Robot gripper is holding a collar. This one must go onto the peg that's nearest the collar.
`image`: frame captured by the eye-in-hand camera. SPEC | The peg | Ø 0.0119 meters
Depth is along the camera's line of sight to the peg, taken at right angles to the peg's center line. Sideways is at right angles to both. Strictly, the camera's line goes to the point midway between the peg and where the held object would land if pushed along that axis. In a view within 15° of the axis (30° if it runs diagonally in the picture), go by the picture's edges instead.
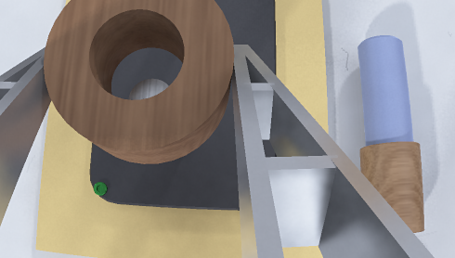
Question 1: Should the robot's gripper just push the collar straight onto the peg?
Yes. It's lined up and straight, so slide it straight on.
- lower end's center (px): (149, 84)
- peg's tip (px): (151, 100)
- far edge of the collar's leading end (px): (120, 20)
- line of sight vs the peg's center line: 17°
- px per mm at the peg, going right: 3.9
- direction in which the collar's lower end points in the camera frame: [0.00, 0.34, 0.94]
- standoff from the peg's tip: 5.0 mm
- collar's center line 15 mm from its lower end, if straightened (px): (140, 64)
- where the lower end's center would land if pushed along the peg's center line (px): (152, 90)
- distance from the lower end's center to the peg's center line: 2.8 mm
